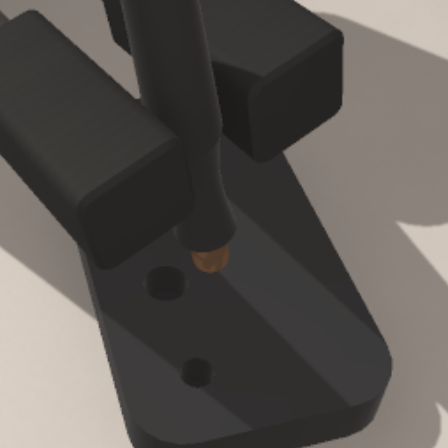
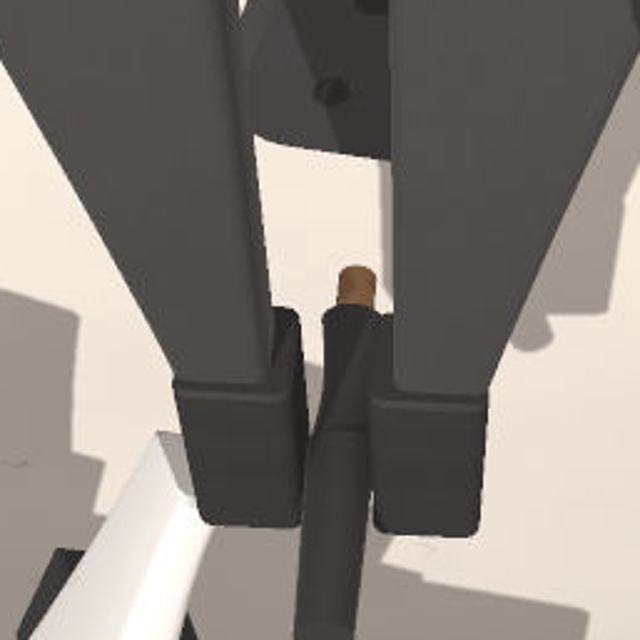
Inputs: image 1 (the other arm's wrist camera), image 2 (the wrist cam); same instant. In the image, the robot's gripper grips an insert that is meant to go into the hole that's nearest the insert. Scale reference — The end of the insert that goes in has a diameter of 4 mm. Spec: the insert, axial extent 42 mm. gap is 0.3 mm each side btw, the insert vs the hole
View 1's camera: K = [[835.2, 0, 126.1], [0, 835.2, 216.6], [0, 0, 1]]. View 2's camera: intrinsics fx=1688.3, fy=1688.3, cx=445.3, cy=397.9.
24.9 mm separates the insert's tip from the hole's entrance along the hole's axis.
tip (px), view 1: [211, 257]
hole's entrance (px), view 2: [332, 92]
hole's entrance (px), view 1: [196, 372]
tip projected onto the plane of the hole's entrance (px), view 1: [202, 377]

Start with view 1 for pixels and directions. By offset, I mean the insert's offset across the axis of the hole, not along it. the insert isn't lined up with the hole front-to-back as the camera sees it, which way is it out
forward, toward the camera

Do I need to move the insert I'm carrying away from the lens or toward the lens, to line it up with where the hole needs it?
I need to move it away from the lens.
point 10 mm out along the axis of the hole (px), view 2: [342, 160]
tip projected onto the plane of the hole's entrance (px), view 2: [333, 98]

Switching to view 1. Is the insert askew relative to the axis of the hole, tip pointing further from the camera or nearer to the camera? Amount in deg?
6° further

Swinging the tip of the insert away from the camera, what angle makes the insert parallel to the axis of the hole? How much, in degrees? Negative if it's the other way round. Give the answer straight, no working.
-6

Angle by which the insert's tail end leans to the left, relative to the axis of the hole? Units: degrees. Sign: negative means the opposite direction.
9

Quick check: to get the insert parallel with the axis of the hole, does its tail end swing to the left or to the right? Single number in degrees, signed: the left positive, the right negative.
-9

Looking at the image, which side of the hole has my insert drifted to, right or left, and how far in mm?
Right, 0.7 mm
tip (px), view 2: [357, 276]
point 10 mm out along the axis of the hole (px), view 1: [199, 329]
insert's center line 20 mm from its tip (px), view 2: [342, 438]
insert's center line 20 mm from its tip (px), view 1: [186, 136]

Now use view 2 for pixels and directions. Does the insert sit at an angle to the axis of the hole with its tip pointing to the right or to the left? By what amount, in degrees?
11° right

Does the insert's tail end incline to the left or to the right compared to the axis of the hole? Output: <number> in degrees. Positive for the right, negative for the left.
-11
